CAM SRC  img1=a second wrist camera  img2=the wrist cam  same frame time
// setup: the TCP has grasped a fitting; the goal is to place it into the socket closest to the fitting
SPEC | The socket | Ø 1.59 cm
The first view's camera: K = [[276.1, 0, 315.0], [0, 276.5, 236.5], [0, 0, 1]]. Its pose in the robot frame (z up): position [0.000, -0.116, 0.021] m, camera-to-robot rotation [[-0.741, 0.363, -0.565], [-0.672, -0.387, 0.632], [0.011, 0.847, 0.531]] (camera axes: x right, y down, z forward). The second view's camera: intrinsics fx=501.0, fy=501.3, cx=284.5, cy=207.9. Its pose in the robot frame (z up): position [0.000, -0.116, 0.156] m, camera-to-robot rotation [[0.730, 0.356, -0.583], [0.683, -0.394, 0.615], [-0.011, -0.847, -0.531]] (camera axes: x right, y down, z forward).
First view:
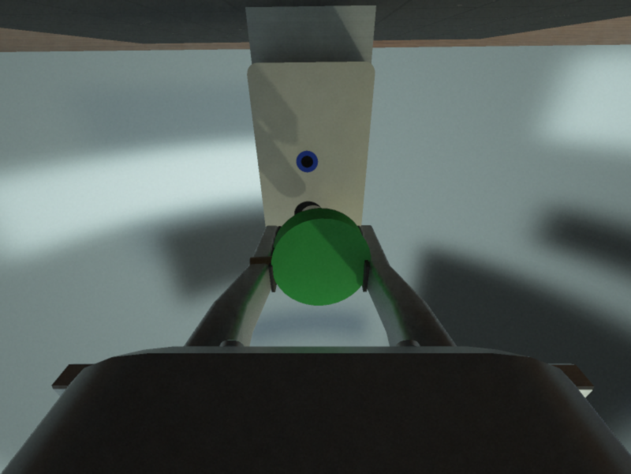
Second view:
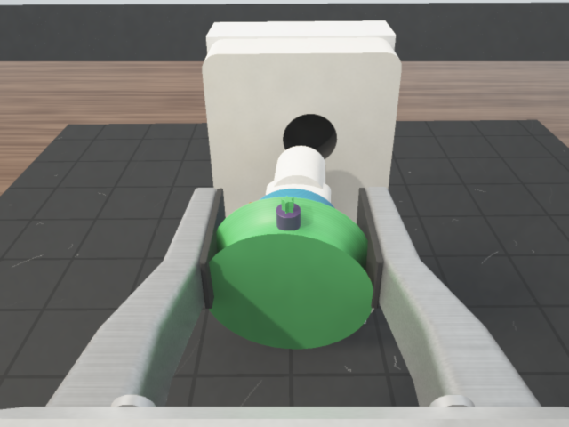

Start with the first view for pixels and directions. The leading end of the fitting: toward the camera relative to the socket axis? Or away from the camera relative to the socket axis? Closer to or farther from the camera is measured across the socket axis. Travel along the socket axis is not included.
Toward
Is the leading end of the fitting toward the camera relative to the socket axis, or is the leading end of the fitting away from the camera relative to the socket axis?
Toward
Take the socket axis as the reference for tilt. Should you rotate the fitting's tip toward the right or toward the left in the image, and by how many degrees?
Toward the right, 4°
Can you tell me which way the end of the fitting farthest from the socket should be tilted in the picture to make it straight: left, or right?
Left
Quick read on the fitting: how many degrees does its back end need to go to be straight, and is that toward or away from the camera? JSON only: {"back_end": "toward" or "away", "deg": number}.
{"back_end": "away", "deg": 8}
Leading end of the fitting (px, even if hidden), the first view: (312, 217)
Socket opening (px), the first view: (308, 214)
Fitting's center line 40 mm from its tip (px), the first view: (319, 253)
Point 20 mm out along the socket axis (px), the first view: (307, 232)
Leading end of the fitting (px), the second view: (301, 165)
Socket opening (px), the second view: (309, 139)
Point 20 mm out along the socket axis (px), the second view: (312, 170)
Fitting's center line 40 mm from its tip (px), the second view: (290, 266)
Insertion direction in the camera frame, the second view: [0.01, -0.53, 0.85]
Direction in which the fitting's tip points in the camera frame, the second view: [0.09, -0.63, 0.77]
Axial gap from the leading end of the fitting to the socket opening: 10.5 mm
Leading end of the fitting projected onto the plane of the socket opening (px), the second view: (300, 149)
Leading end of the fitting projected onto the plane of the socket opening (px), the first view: (313, 208)
